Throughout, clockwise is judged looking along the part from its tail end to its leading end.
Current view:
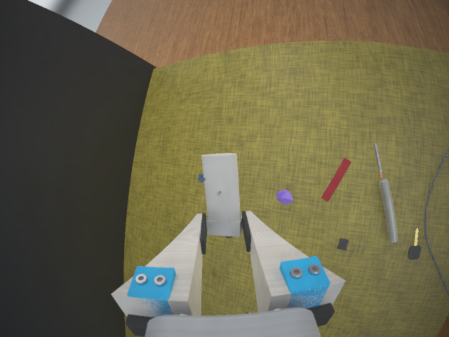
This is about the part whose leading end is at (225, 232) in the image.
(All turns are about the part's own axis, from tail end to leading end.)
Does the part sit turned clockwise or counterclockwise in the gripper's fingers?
Clockwise
